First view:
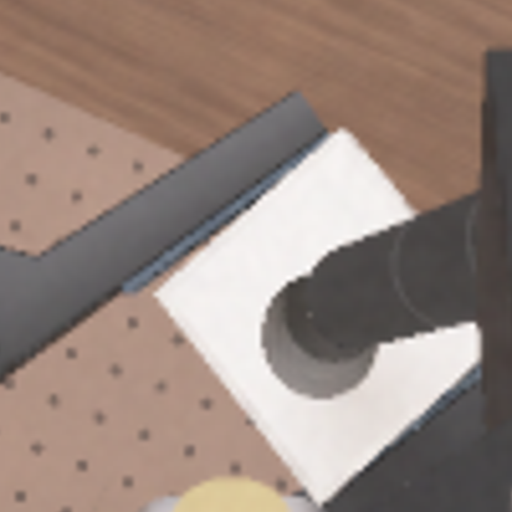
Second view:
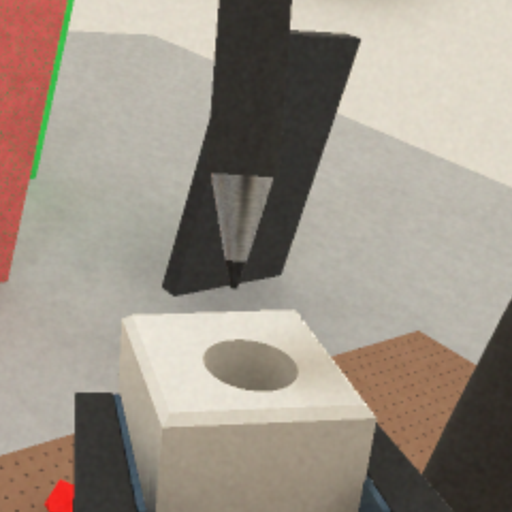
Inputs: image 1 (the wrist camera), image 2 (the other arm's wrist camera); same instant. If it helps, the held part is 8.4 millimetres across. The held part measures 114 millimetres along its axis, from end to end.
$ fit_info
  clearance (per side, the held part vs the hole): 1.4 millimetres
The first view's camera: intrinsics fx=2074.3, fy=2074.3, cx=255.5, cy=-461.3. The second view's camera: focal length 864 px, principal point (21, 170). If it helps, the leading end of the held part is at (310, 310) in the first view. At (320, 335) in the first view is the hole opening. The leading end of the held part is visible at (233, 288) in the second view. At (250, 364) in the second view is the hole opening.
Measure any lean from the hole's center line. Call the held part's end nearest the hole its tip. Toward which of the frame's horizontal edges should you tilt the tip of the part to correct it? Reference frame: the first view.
Toward the top edge
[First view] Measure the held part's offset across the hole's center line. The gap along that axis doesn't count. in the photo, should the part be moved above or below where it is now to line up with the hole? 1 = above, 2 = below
2
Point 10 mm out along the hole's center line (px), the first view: (315, 344)
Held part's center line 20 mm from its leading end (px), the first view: (375, 289)
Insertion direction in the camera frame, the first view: [0.07, 0.28, 0.96]
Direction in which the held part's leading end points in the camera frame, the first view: [-0.25, 0.41, 0.88]
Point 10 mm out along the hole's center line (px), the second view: (258, 291)
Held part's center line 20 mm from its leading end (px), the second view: (246, 120)
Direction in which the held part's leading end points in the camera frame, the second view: [-0.07, 1.00, 0.01]
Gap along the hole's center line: 9.6 mm
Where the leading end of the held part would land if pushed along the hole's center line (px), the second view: (226, 358)
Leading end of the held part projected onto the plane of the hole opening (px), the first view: (315, 303)
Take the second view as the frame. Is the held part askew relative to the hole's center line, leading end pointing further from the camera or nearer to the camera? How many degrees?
20° nearer
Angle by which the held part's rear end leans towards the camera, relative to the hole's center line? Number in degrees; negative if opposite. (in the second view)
-20
